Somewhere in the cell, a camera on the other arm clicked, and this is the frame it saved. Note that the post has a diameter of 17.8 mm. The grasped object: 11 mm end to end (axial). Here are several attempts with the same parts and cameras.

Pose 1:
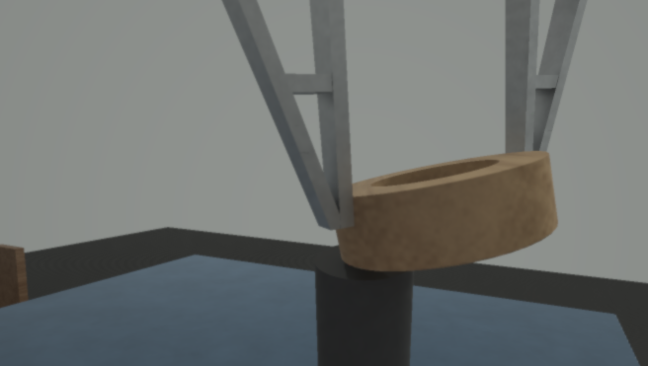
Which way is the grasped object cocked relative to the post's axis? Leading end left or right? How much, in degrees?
Right, 12°
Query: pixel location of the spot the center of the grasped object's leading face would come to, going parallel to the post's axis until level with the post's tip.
[442, 260]
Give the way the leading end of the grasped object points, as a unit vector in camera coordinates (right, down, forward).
[0.20, 0.97, 0.17]
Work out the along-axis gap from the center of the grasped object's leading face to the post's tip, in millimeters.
4 mm

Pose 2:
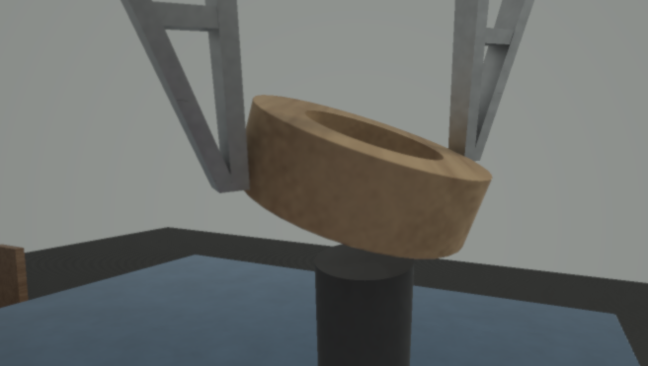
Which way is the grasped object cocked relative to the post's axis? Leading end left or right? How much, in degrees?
Left, 18°
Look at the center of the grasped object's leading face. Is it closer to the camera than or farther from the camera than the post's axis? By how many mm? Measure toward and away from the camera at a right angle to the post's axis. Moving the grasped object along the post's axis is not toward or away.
Closer, 6 mm
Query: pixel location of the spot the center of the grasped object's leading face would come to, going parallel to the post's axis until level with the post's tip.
[352, 272]
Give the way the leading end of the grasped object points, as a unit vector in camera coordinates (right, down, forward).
[-0.30, 0.90, 0.32]
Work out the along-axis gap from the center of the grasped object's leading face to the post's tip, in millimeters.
12 mm

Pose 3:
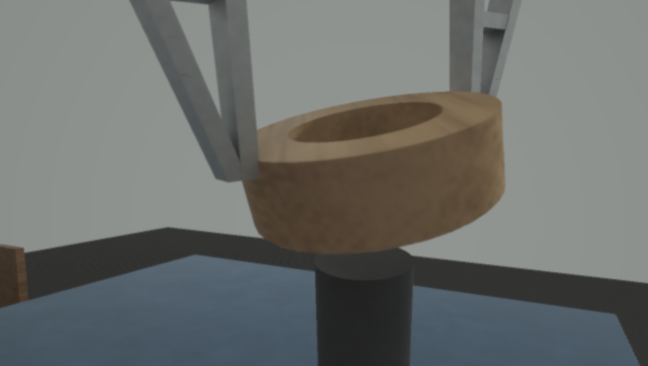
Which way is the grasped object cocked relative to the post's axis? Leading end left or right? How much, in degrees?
Right, 10°
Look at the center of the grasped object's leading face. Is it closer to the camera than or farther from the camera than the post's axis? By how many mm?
Closer, 9 mm
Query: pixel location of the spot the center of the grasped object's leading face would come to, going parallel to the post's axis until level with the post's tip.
[375, 281]
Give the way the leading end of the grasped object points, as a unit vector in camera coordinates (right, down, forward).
[0.17, 0.90, 0.39]
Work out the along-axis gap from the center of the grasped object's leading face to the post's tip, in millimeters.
14 mm

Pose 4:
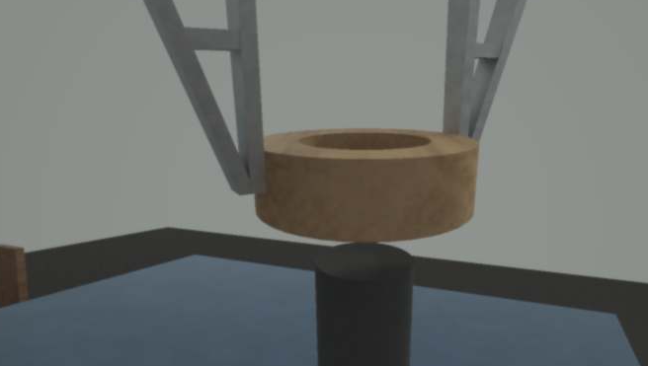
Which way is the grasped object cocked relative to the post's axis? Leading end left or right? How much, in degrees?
0°
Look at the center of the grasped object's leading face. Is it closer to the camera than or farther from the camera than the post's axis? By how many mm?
0 mm
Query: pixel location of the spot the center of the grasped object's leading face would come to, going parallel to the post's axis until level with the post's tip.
[364, 259]
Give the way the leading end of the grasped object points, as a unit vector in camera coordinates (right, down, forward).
[0.00, 0.95, 0.30]
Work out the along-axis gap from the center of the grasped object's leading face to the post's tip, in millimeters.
10 mm

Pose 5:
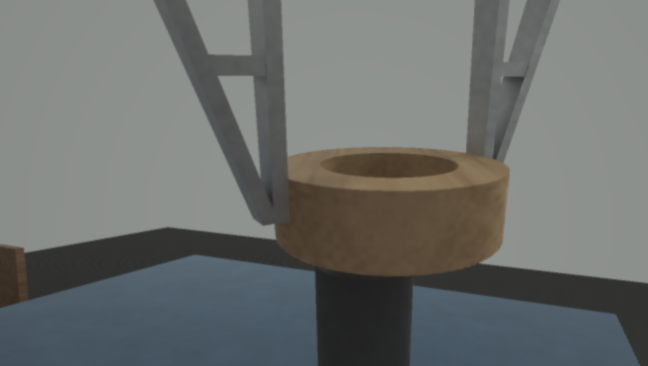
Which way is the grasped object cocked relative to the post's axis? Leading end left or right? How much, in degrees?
0°
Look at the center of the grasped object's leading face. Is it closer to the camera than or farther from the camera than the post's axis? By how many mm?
Closer, 4 mm
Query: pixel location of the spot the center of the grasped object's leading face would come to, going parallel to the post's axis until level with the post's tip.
[386, 267]
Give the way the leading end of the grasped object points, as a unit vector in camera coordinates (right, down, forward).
[0.00, 0.95, 0.30]
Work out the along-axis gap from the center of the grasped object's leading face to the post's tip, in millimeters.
7 mm

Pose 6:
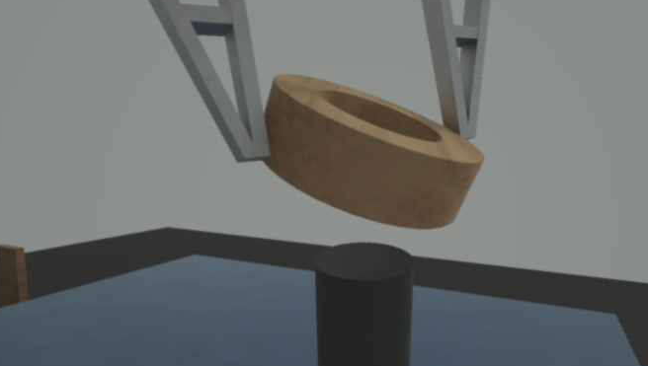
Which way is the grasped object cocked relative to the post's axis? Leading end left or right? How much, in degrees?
Left, 20°
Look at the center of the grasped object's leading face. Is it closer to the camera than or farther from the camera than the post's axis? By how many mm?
Farther, 4 mm
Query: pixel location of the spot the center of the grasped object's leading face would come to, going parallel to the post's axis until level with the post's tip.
[358, 252]
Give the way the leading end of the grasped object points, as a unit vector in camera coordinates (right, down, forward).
[-0.34, 0.86, 0.39]
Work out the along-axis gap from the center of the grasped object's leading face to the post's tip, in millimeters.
15 mm

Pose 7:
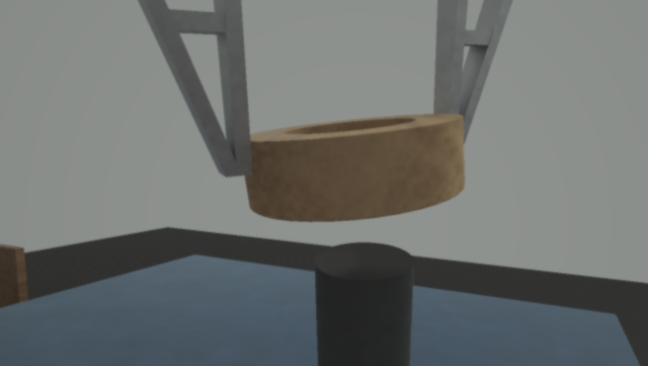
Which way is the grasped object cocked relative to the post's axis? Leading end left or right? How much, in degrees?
Right, 6°
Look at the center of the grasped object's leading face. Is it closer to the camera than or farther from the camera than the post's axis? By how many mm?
Farther, 1 mm
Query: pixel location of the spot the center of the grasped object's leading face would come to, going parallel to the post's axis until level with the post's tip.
[356, 256]
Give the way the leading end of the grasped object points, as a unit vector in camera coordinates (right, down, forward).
[0.10, 0.96, 0.28]
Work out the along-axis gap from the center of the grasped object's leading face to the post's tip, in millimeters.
12 mm

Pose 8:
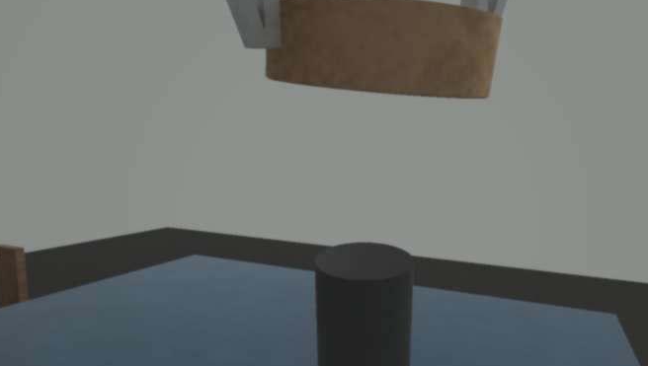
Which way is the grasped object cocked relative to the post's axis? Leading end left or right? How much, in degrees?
Left, 5°
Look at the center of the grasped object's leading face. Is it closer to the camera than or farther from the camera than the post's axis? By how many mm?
Farther, 4 mm
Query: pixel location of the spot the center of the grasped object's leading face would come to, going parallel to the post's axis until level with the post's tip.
[374, 250]
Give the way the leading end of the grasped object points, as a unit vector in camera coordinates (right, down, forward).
[-0.08, 0.94, 0.33]
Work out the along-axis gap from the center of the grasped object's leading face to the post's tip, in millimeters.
30 mm
